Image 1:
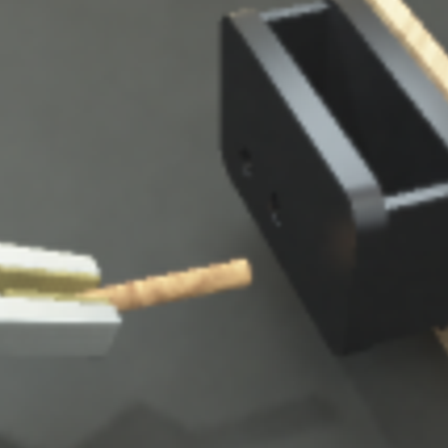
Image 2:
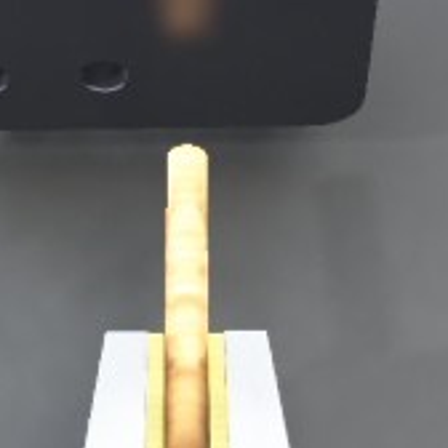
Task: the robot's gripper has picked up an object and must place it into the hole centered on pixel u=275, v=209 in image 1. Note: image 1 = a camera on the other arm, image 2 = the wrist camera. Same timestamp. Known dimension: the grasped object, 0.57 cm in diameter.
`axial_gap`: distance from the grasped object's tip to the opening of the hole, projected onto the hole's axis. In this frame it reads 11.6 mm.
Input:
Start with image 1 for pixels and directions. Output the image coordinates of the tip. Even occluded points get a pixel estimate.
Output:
[246, 272]
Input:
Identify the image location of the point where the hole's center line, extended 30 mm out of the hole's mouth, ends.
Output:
[148, 238]
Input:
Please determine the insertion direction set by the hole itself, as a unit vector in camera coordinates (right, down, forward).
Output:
[0.94, -0.25, 0.24]
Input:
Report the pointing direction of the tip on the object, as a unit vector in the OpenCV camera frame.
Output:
[0.94, -0.22, 0.26]
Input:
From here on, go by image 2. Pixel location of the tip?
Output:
[187, 157]
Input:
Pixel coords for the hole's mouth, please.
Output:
[103, 76]
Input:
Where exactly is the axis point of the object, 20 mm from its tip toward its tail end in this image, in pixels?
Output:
[187, 271]
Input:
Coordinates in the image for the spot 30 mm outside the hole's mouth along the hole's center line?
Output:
[96, 246]
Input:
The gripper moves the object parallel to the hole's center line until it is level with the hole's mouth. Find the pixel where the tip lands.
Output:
[186, 95]
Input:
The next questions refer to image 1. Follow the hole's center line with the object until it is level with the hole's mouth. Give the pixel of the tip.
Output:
[295, 260]
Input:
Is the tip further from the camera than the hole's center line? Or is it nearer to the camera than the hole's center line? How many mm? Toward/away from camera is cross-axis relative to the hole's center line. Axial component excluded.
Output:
6 mm nearer
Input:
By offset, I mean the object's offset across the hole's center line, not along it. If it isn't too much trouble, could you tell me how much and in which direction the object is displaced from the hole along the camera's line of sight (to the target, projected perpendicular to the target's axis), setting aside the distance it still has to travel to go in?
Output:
6 mm toward the camera
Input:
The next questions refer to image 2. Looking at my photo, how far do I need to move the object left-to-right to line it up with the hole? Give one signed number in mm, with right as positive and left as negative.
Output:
-13 mm
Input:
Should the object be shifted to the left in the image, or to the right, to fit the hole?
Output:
It should be shifted to the left.
